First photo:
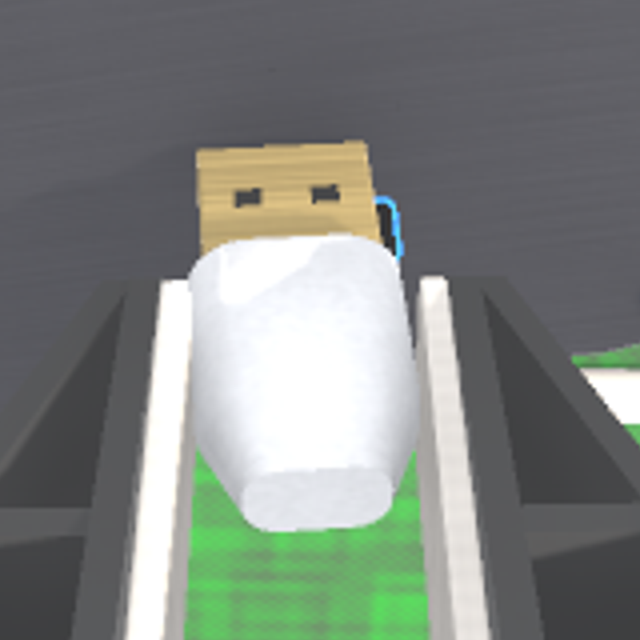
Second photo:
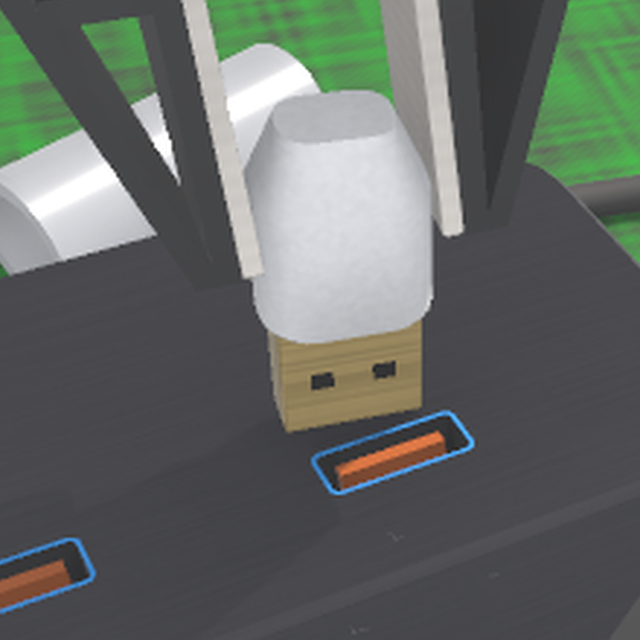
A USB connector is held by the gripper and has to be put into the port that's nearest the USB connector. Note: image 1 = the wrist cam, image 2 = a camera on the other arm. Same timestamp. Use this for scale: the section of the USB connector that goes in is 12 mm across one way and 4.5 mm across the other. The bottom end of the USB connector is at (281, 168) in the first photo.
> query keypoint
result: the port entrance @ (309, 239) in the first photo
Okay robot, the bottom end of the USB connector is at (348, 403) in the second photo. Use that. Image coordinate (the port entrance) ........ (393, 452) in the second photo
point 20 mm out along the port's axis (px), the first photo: (312, 410)
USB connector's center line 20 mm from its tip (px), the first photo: (303, 369)
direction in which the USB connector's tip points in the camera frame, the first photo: [-0.09, -0.71, 0.69]
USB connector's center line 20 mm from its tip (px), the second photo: (340, 227)
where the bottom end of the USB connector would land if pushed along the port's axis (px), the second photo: (350, 411)
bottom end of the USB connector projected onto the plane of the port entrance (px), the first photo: (281, 162)

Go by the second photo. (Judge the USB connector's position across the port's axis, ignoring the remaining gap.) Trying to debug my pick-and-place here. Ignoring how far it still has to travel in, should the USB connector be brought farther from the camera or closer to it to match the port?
Closer

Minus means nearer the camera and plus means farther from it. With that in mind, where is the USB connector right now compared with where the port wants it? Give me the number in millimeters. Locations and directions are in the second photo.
+6.4 mm

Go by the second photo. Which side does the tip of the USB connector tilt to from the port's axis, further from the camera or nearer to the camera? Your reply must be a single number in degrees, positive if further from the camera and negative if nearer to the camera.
8

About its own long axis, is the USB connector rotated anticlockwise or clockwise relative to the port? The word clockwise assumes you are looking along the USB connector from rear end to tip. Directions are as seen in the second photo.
clockwise

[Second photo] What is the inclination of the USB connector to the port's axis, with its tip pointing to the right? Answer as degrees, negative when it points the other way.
-5

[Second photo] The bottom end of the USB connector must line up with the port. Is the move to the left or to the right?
right

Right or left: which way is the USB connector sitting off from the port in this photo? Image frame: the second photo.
left

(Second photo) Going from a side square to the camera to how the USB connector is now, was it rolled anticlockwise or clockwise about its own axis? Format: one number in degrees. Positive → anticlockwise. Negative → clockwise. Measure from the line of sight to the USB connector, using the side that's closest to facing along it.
13

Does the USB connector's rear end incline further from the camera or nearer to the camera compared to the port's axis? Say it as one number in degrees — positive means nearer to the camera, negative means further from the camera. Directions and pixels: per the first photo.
-8

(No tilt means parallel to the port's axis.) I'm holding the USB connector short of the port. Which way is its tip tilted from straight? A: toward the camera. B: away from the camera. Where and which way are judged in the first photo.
A
